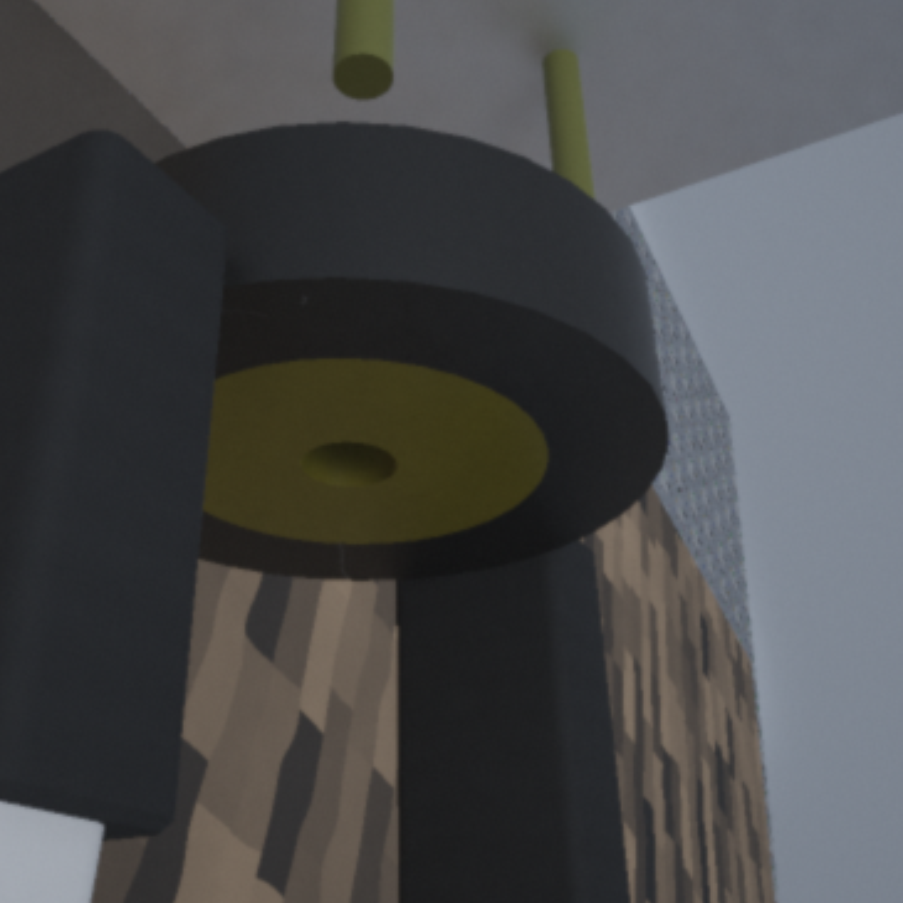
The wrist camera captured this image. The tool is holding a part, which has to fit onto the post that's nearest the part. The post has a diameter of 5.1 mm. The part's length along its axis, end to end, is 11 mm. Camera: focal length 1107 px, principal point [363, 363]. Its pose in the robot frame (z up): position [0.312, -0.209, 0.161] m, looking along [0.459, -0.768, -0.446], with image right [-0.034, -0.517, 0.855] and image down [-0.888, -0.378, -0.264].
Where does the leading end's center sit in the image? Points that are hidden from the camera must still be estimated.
[353, 320]
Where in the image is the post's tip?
[362, 77]
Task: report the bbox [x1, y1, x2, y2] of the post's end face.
[332, 53, 393, 99]
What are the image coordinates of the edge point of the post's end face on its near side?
[363, 53]
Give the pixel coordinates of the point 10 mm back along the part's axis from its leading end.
[349, 445]
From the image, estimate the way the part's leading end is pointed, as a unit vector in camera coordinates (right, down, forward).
[0.02, -0.84, 0.54]
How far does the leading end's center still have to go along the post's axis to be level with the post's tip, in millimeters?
24.4 mm
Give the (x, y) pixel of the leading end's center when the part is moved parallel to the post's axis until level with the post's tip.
[361, 77]
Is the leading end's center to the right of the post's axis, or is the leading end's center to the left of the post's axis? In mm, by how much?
0.2 mm left
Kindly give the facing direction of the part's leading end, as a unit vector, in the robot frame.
[0.99, -0.10, 0.00]
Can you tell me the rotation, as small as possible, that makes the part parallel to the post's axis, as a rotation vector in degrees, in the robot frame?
[0, 0, 0]
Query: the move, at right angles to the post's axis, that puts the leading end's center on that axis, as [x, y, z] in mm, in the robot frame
[0.0, -0.1, 0.1]
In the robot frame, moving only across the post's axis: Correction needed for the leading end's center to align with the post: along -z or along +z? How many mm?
0.1 mm +z
